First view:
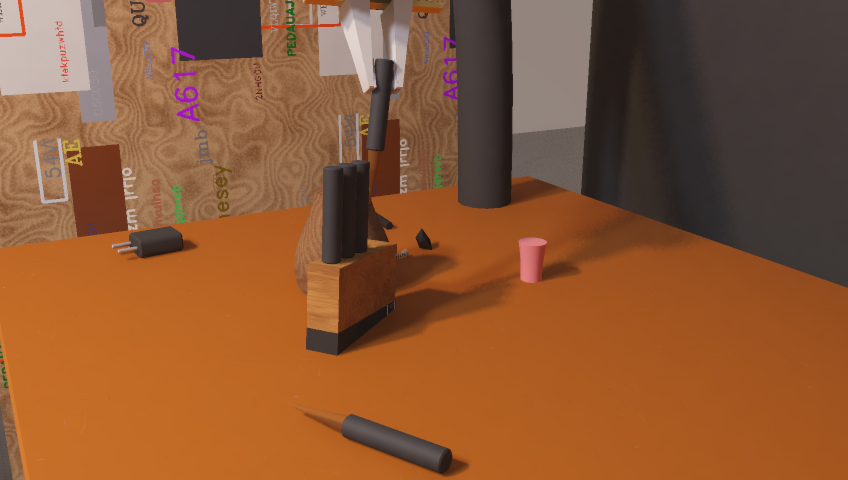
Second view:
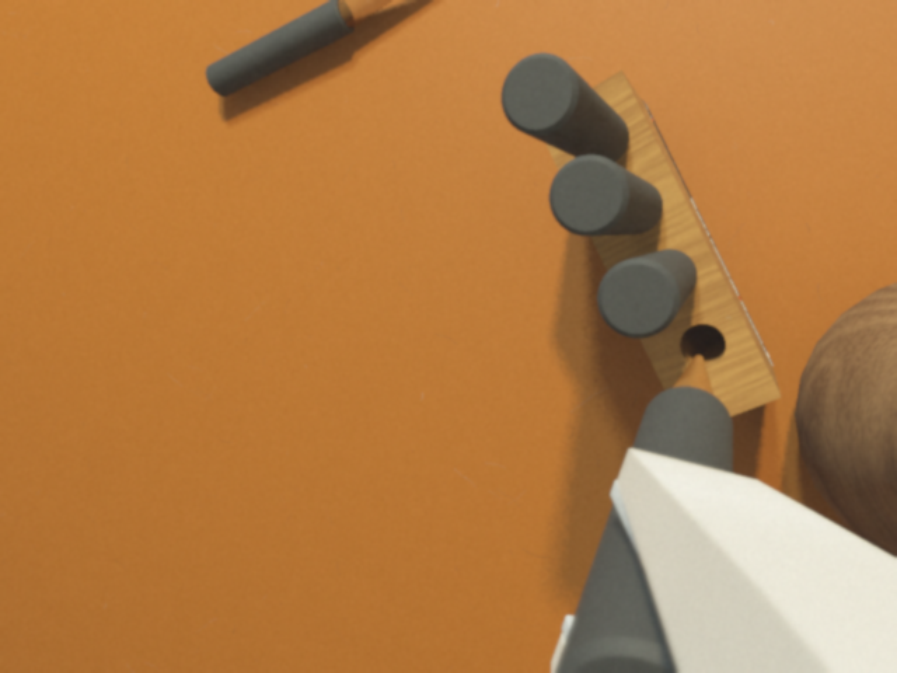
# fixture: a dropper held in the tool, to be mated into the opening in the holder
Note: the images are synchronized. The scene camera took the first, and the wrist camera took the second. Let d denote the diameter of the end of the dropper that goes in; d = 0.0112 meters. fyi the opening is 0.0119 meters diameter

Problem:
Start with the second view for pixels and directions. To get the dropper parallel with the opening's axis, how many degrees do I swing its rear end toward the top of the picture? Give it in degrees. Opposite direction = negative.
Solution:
5.6

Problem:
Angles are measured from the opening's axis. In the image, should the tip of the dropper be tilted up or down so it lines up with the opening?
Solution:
down

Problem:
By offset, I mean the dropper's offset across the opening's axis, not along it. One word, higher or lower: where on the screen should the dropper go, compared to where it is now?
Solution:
lower

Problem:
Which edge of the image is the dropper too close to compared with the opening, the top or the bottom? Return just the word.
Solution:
top

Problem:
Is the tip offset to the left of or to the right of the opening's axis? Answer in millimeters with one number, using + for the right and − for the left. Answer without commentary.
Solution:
0.3
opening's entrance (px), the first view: (370, 245)
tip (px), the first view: (369, 203)
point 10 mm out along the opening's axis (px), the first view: (370, 233)
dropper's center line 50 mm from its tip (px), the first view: (375, 141)
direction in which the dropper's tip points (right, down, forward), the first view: [-0.12, 0.98, 0.15]
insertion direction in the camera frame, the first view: [-0.04, 0.98, 0.22]
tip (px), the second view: (698, 360)
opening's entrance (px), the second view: (702, 345)
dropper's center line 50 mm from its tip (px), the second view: (684, 439)
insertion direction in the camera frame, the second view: [0.37, -0.14, 0.92]
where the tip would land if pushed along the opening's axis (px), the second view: (704, 338)
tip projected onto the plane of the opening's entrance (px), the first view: (368, 246)
